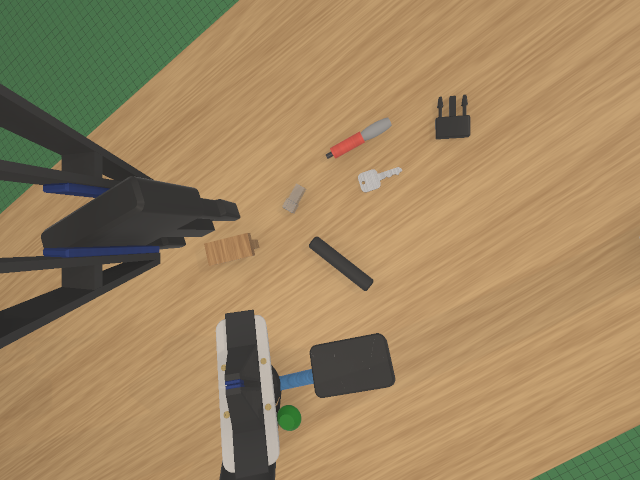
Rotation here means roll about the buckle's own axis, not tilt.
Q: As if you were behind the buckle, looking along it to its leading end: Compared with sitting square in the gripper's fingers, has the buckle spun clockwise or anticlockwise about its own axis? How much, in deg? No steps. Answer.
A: 23° anticlockwise
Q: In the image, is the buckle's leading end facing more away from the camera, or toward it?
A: Away
